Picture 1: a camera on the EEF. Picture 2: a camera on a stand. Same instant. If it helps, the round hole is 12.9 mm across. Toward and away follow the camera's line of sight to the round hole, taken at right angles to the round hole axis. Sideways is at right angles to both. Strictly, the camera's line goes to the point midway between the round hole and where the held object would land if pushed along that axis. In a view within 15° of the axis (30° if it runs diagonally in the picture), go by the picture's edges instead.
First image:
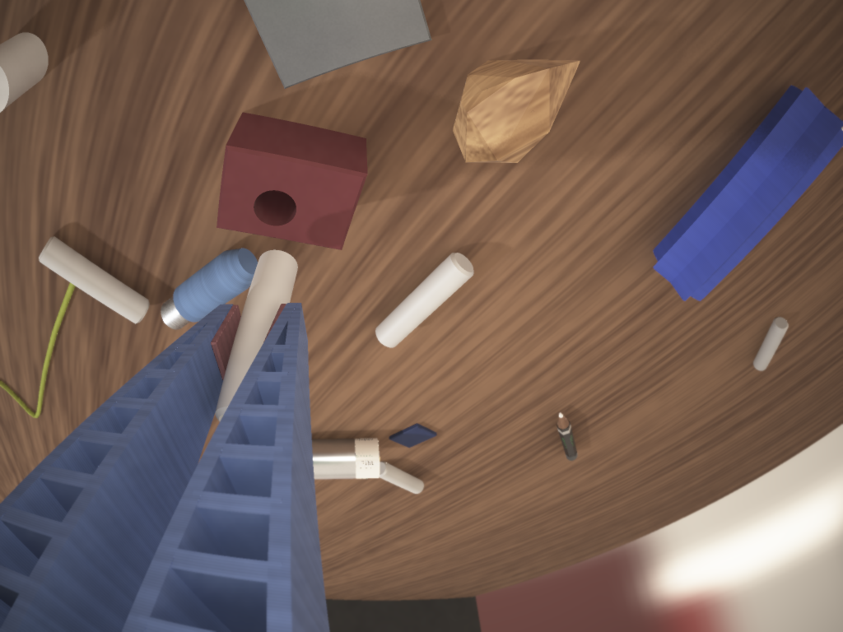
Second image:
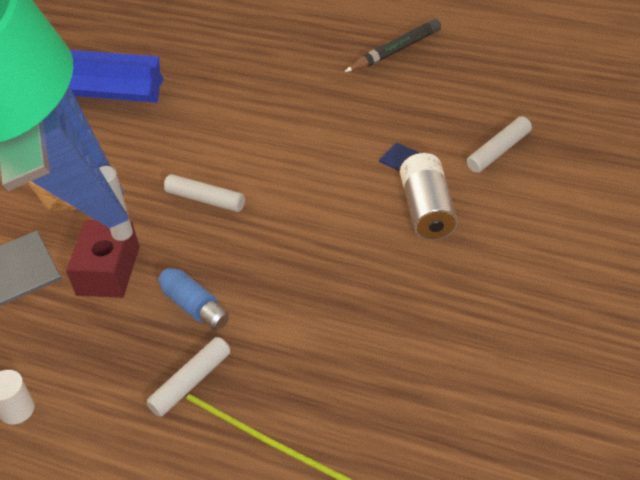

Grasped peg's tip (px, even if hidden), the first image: (278, 262)
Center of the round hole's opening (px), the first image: (275, 208)
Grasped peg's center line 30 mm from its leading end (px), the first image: (257, 343)
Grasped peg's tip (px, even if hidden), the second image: (122, 233)
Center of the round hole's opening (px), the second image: (102, 248)
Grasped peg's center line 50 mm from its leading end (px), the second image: (105, 176)
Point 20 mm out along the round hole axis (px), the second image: (94, 224)
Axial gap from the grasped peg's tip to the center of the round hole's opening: 9 mm
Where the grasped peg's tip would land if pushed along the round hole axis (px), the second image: (125, 243)
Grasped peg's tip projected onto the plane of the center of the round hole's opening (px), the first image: (281, 243)
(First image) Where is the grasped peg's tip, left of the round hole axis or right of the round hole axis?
Right
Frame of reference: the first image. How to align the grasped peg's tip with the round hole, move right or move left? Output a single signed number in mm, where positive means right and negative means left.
-4
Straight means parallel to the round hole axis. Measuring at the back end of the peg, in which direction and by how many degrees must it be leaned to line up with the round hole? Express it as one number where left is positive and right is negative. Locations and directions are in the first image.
-5°
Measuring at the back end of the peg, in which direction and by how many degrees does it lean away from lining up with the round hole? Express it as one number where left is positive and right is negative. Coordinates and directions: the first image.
+5°
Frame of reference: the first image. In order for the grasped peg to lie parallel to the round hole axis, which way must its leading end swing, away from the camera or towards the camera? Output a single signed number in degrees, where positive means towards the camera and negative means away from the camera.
-3
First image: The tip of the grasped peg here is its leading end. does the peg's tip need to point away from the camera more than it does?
yes
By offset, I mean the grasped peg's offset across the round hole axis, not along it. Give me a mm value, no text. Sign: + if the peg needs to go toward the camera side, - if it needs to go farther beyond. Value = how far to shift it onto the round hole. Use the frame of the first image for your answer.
13
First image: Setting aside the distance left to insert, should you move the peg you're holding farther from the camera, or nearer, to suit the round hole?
Nearer
